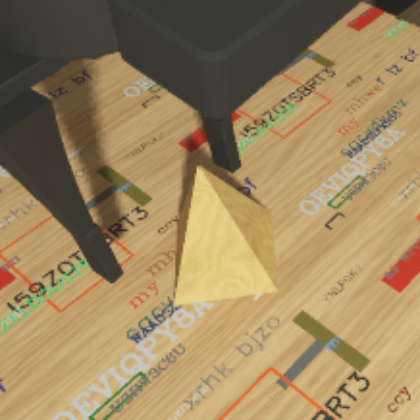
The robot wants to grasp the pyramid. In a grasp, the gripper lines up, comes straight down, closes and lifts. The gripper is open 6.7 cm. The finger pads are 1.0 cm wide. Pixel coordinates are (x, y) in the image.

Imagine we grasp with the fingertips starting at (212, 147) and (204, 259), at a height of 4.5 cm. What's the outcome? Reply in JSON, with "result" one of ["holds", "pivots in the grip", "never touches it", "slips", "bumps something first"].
{"result": "holds"}
